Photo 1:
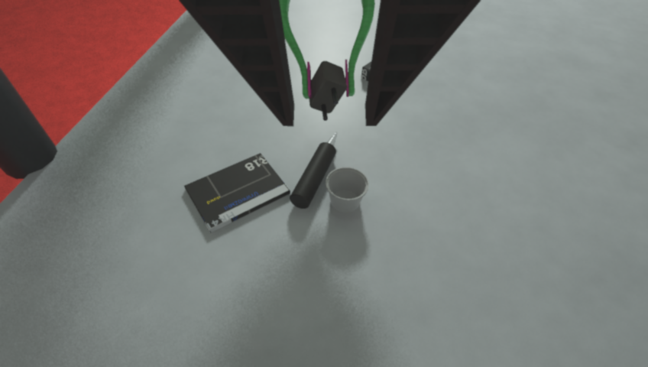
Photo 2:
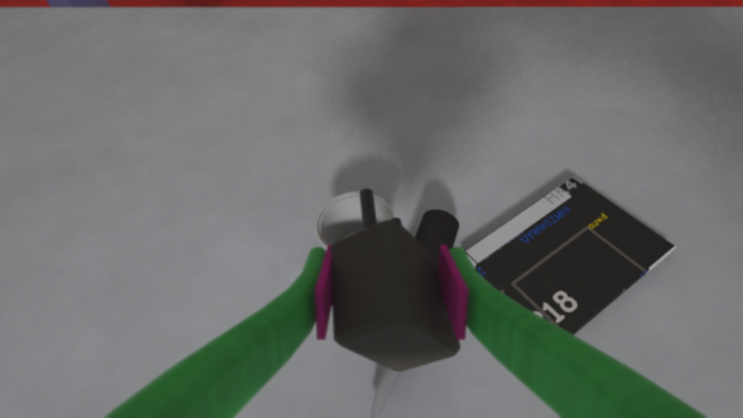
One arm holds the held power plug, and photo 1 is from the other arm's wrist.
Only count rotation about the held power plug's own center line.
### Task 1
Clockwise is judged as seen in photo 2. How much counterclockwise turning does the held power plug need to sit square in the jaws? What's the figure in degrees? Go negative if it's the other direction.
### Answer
-31
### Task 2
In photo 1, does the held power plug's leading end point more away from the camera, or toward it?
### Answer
toward
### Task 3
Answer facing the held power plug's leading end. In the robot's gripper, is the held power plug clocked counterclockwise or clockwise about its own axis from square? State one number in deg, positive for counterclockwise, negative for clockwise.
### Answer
-31
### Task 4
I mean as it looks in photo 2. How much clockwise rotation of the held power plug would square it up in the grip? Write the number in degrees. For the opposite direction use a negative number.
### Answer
+31
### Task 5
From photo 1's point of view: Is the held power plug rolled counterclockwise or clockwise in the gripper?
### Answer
clockwise
